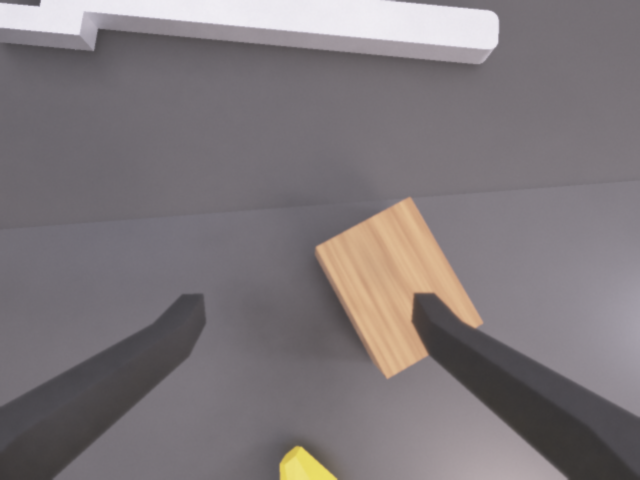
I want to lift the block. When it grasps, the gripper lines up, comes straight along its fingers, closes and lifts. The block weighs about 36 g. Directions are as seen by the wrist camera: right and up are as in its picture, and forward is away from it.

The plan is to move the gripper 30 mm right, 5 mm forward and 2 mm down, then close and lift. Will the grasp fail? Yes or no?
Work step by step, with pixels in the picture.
Open fingertips: [299, 311] and [497, 310]
Their height above the table: 38 mm
Way in: clear.
Between the pads: nothing. They close 8 mm short of it.
Answer: Yes

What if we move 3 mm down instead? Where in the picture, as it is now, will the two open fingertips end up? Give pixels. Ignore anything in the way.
[204, 318] and [412, 316]

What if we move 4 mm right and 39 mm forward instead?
[243, 291] and [400, 291]

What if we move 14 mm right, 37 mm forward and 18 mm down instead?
[266, 334] and [425, 333]

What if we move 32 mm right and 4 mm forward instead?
[305, 306] and [504, 305]

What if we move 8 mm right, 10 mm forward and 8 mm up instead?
[235, 280] and [426, 279]

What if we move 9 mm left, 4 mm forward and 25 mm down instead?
[181, 381] and [383, 379]
